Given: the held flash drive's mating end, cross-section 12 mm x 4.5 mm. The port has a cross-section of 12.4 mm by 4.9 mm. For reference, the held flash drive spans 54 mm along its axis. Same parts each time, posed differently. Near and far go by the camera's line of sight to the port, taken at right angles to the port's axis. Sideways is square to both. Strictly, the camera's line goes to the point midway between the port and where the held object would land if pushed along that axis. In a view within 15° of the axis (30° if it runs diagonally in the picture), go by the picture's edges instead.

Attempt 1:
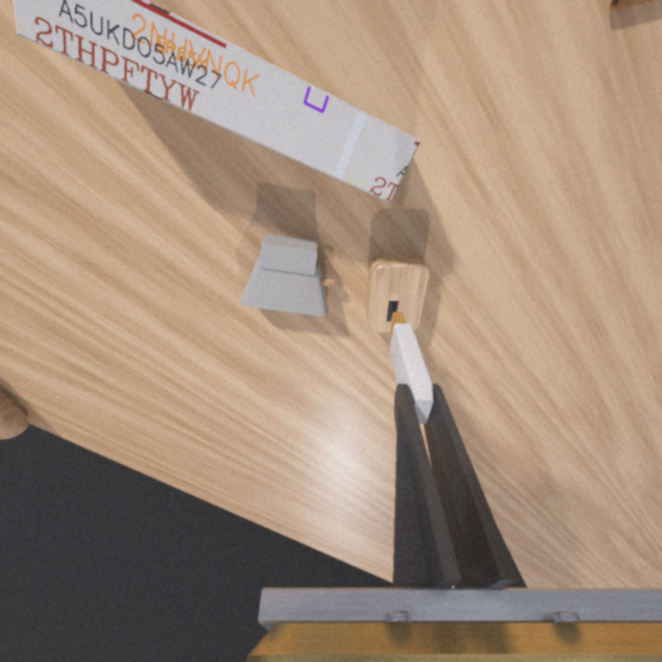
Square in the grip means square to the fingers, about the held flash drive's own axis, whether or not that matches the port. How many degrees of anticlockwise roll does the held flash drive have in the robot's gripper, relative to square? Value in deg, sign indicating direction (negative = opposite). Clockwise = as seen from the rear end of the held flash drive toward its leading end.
-2
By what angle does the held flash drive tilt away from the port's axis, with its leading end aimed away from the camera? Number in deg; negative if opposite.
0
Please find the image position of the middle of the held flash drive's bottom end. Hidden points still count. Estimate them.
[395, 322]

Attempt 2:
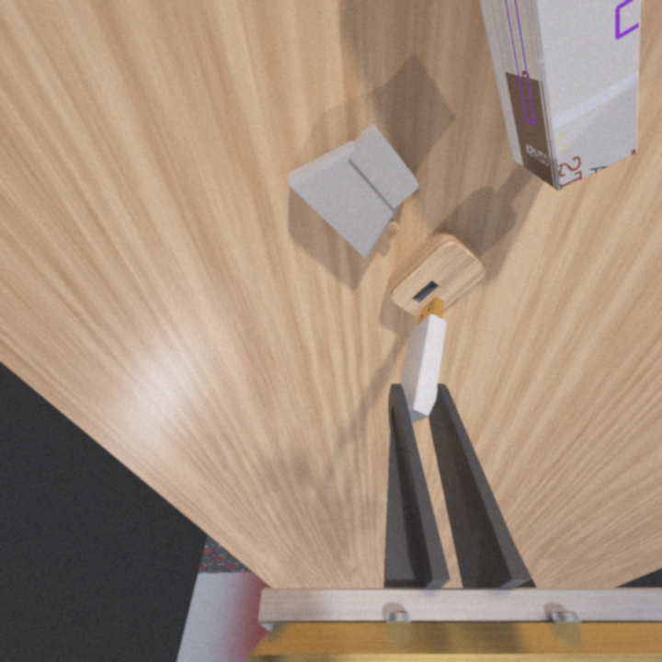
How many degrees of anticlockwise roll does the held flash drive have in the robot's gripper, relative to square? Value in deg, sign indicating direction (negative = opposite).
-20
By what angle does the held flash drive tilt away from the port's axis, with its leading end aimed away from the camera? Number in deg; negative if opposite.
-2
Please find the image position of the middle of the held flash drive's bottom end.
[431, 305]

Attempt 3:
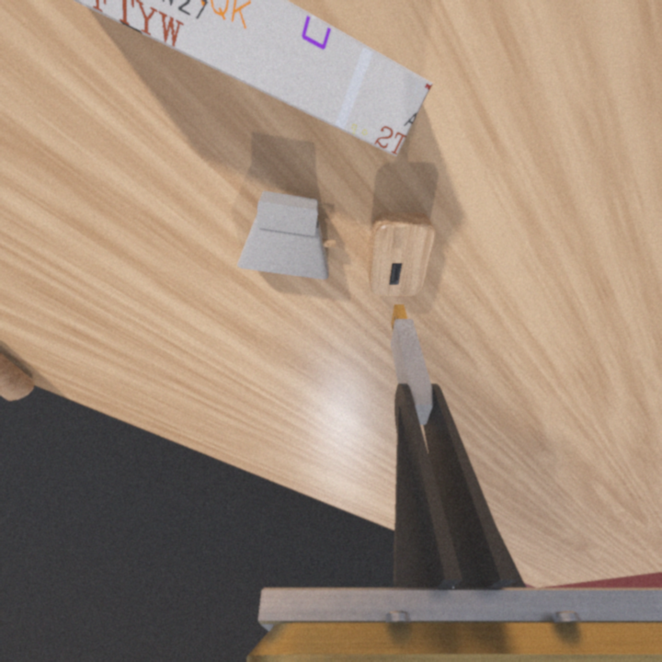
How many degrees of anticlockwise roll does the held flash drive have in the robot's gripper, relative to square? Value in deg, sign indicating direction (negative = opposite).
0
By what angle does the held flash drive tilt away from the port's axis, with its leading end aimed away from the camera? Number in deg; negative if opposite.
0
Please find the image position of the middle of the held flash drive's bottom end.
[397, 314]

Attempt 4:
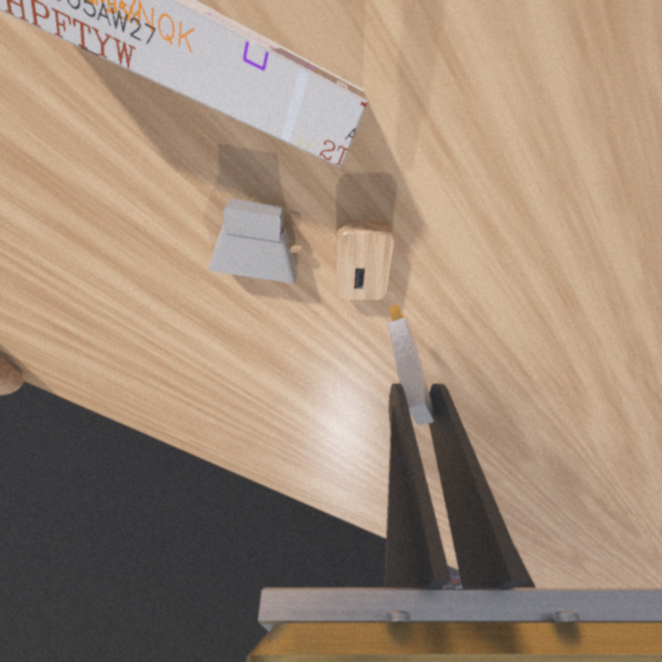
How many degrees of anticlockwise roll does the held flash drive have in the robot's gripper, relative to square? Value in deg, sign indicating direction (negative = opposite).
26
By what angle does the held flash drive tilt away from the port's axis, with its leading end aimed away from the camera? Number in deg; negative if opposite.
-1
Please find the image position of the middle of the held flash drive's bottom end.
[397, 314]

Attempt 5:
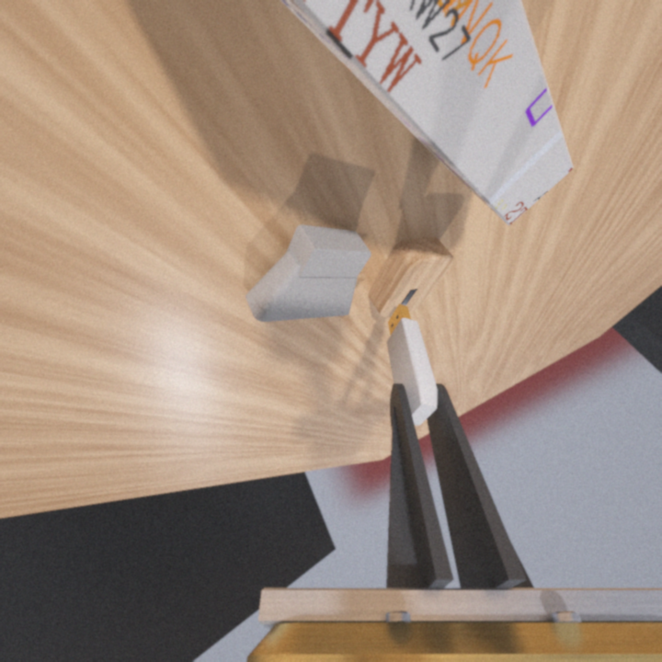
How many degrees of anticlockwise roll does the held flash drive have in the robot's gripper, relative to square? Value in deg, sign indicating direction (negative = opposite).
-19
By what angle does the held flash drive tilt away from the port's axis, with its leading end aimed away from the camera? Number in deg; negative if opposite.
28
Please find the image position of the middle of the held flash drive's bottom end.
[397, 314]

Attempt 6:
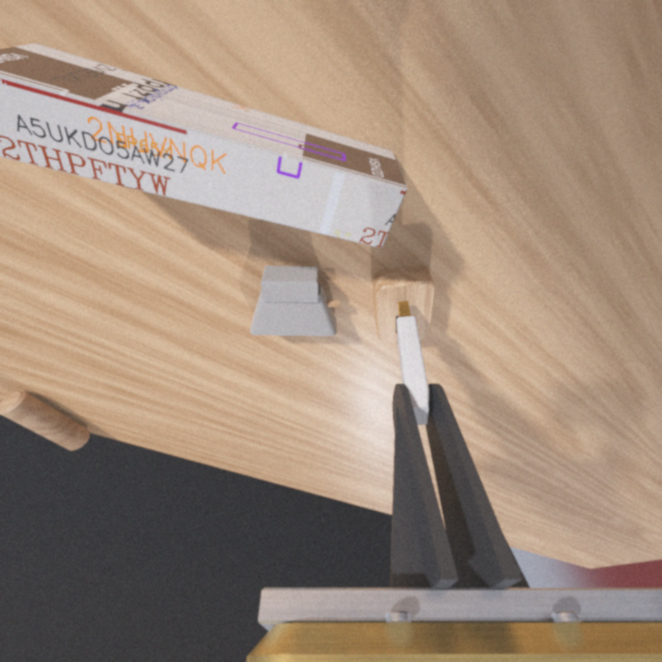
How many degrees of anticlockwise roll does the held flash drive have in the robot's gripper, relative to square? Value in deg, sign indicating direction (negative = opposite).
9
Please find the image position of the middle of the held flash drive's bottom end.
[403, 310]

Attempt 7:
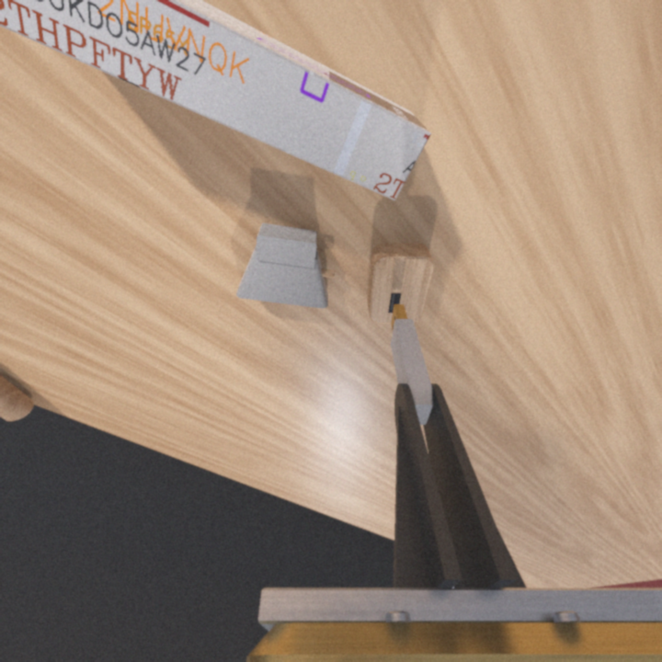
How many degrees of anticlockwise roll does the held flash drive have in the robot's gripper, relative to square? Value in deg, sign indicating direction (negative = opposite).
0
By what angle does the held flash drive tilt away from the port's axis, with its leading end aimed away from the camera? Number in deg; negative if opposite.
0
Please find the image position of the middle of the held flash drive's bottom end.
[397, 314]

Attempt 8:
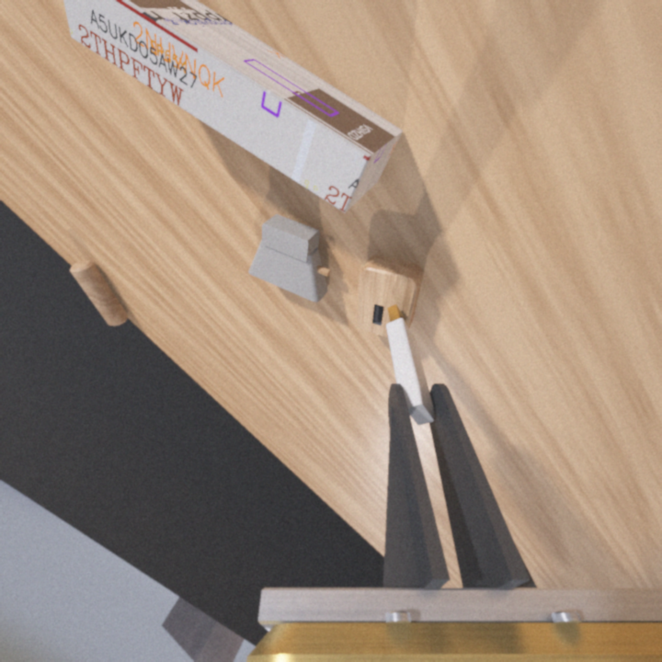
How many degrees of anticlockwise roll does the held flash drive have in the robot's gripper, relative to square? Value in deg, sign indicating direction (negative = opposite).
31
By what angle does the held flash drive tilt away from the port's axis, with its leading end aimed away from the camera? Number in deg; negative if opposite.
7
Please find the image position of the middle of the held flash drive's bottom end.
[396, 314]
